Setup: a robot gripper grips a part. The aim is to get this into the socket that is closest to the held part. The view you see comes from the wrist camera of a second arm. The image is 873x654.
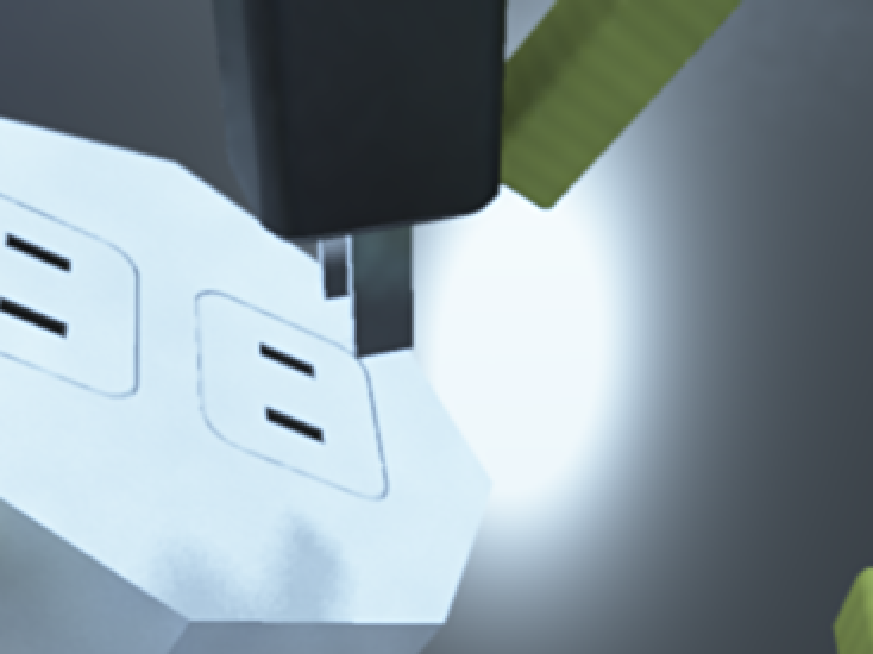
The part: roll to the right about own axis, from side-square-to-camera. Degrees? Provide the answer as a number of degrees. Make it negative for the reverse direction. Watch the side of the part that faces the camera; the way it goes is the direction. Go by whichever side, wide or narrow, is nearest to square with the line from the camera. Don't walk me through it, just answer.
14.7
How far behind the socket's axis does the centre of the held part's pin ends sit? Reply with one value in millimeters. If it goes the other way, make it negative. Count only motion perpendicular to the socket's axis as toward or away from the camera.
-7.4
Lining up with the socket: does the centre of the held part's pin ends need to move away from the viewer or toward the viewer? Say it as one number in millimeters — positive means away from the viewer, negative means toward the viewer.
7.4
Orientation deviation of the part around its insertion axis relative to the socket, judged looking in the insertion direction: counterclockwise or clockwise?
counterclockwise
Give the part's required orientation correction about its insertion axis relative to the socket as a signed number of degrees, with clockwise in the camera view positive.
8.9°
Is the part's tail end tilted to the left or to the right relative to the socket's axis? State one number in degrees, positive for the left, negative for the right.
31.2
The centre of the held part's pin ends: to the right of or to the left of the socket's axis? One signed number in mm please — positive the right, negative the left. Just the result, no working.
2.9
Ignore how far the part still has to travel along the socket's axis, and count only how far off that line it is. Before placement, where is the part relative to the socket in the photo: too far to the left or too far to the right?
It's too far to the right.
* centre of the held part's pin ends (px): (366, 323)
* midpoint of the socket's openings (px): (291, 391)
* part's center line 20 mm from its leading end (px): (359, 139)
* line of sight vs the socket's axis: 60.9°
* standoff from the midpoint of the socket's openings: 16.1 mm
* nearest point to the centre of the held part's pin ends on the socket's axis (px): (360, 283)
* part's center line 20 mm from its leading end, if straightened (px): (470, 166)
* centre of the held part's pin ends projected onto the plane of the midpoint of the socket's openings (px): (294, 432)
